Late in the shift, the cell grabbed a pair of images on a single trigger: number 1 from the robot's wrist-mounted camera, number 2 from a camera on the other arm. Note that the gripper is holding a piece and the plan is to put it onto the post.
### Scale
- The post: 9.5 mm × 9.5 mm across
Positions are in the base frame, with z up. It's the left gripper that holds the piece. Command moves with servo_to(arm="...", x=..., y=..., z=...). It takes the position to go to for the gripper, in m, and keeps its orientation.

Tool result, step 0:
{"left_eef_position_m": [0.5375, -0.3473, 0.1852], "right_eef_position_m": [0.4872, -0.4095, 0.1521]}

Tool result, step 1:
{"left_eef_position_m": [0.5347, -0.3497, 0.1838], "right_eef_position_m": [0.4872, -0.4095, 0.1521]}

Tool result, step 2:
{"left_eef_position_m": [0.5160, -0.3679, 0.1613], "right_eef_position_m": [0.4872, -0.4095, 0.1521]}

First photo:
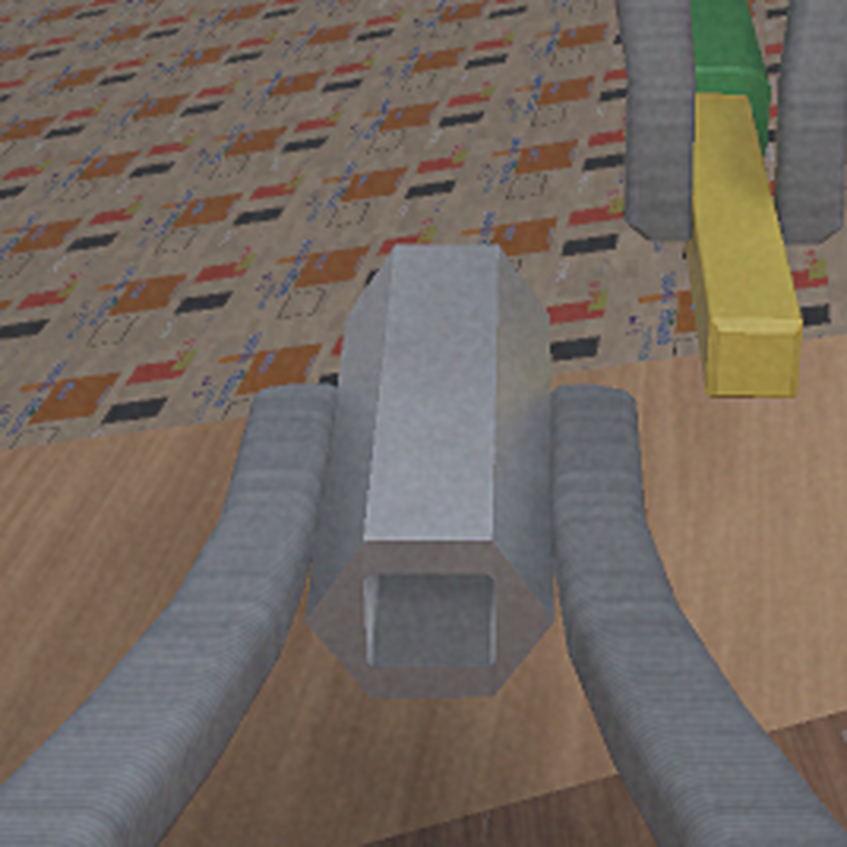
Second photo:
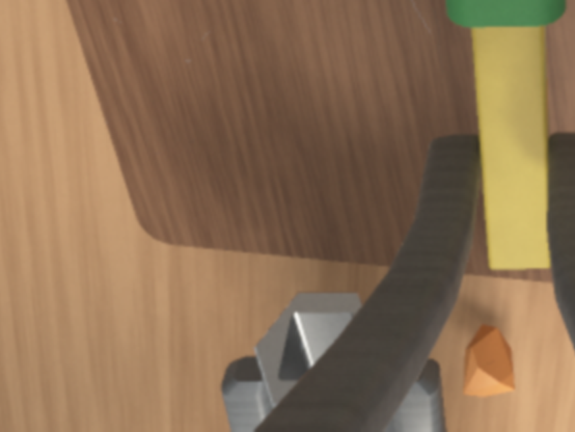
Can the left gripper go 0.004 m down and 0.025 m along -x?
servo_to(arm="left", x=0.4910, y=-0.3679, z=0.1573)
